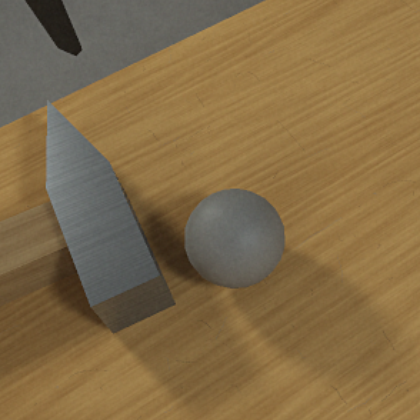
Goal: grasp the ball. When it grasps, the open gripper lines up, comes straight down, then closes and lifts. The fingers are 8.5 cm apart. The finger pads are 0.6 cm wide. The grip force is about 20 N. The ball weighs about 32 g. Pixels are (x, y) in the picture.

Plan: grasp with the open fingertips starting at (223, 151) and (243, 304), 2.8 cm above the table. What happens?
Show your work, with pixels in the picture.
Way in: clear.
The fingers overlap it by 1.9 cm from their tips.
Width at the pads: 4.5 cm
Once gripped, the pads press on it about 10° from head-on.
Weight: about 32 g
Center of mass: (235, 238), 0.0 cm horizontally from the middle of where it's gripped
The pads can hold that.
Answer: It's held firmly, and lifts cleanly.
